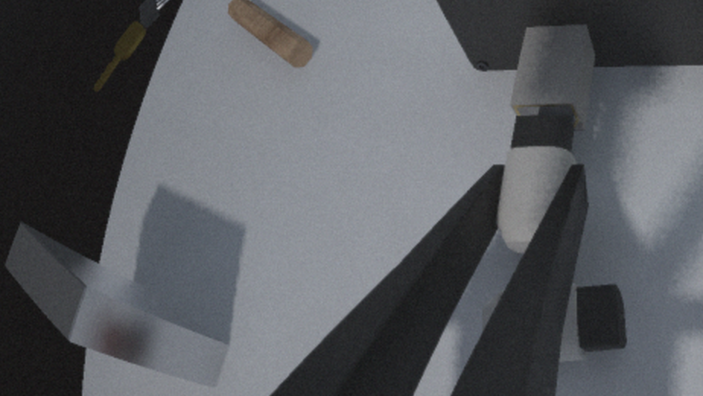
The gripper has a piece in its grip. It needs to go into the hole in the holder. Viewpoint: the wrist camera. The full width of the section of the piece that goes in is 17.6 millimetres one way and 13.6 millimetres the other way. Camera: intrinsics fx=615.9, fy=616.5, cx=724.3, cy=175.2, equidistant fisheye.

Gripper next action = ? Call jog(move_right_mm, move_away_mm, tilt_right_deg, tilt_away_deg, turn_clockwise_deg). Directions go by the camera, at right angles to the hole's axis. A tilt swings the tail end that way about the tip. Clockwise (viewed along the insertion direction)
jog(-0.1, 0.1, 0, 0, 0)
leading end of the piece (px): (547, 125)
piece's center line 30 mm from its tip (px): (535, 211)
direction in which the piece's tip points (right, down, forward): [0.00, -0.90, 0.44]
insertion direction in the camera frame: [0.00, -0.90, 0.44]
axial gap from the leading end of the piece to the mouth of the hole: 2.9 mm
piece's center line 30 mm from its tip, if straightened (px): (535, 211)
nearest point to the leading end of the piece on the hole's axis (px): (547, 125)
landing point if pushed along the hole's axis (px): (548, 117)
